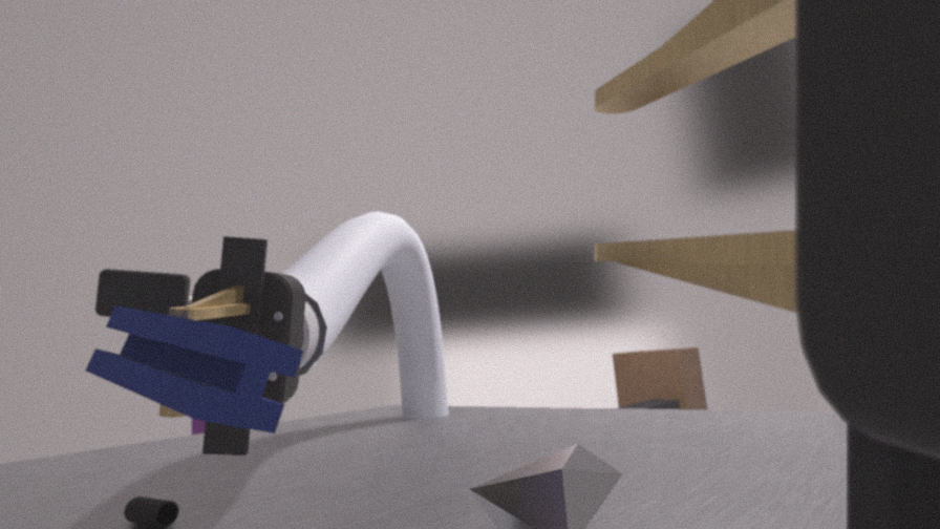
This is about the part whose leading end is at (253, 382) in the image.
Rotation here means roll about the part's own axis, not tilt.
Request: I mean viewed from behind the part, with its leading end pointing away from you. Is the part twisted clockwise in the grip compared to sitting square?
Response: No
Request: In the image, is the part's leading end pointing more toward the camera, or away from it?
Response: Toward
